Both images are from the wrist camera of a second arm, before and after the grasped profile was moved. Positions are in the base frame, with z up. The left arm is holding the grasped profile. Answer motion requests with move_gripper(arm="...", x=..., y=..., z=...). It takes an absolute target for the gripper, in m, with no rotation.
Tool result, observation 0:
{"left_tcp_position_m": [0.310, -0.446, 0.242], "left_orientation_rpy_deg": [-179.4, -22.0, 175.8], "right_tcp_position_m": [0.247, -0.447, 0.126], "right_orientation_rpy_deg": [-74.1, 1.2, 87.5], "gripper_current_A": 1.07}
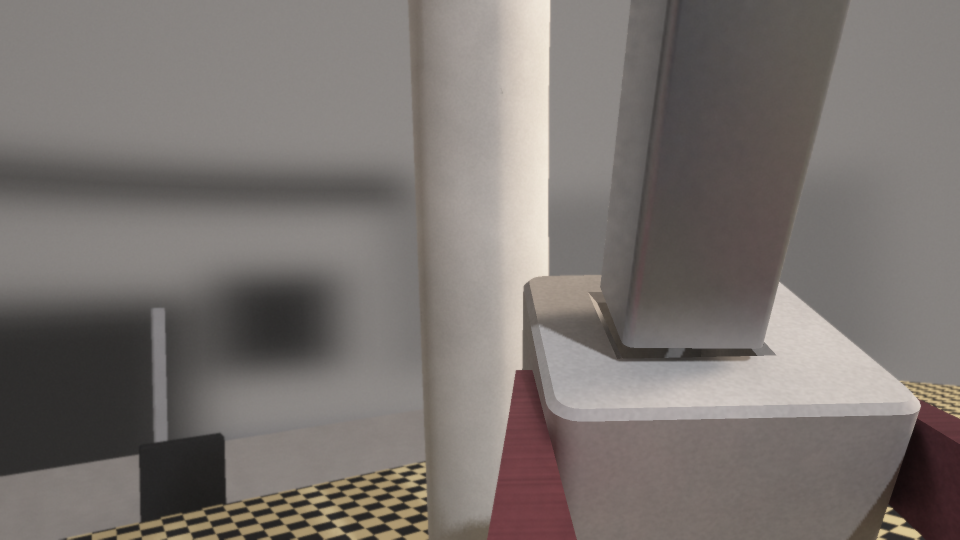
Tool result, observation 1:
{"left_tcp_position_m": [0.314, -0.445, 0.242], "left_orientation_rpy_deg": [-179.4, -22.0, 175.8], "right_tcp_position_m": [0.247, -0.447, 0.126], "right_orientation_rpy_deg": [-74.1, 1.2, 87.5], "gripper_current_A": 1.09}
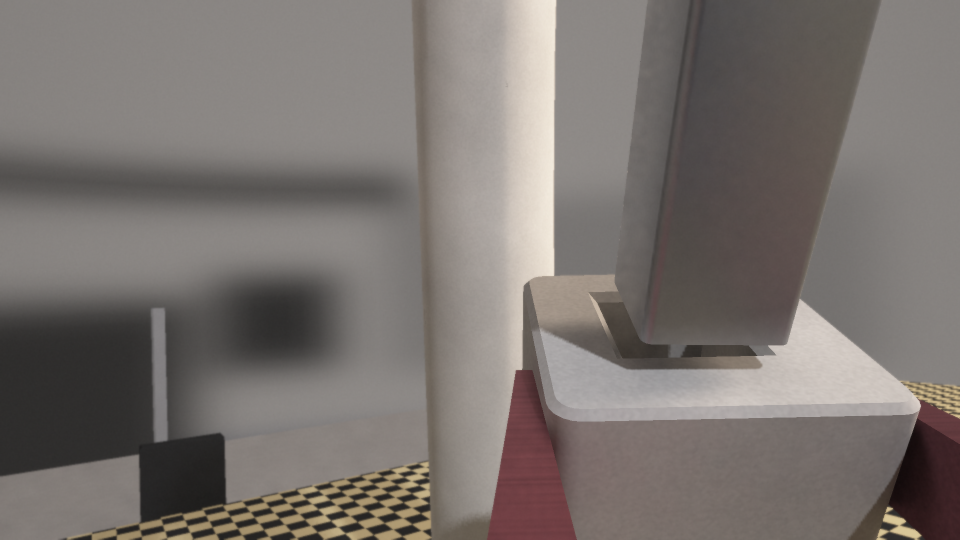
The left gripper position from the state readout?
[0.314, -0.445, 0.242]

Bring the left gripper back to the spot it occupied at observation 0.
move_gripper(arm="left", x=0.310, y=-0.446, z=0.242)

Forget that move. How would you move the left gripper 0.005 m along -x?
move_gripper(arm="left", x=0.309, y=-0.445, z=0.242)

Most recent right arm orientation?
[-74.1, 1.2, 87.5]
